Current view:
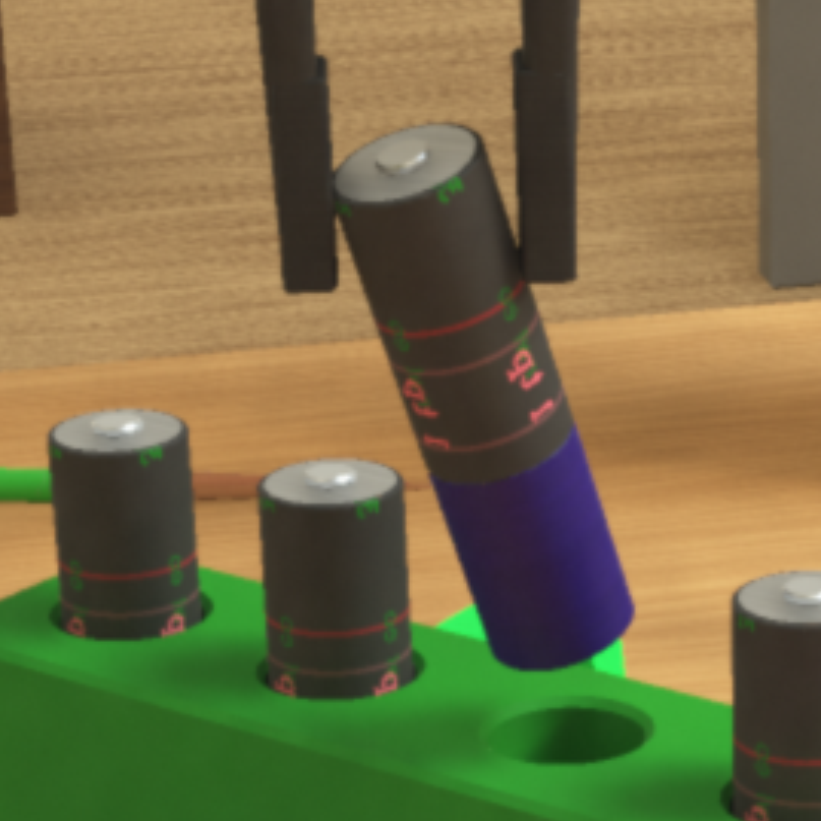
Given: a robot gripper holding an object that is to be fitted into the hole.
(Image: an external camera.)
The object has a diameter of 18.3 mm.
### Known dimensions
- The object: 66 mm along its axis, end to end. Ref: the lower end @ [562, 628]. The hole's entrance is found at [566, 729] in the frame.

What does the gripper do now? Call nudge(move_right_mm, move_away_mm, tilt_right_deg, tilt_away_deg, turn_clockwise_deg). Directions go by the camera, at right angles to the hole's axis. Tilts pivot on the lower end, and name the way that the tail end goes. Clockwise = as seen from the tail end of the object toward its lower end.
nudge(0.1, -0.3, 14, 12, 0)

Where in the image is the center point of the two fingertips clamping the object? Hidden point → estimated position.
[429, 274]

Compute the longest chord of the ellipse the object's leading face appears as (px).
150

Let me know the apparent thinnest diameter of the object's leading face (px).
80

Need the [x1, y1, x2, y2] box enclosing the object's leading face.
[490, 584, 635, 674]

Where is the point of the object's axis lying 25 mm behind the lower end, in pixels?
[504, 457]

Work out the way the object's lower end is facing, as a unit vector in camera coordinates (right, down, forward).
[0.26, 0.79, 0.56]

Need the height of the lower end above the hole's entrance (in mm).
13.1

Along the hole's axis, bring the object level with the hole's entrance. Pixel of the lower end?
[565, 728]

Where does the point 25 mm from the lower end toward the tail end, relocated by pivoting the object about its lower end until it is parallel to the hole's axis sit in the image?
[556, 432]

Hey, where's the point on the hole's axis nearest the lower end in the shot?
[563, 629]

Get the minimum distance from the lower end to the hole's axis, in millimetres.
0.3
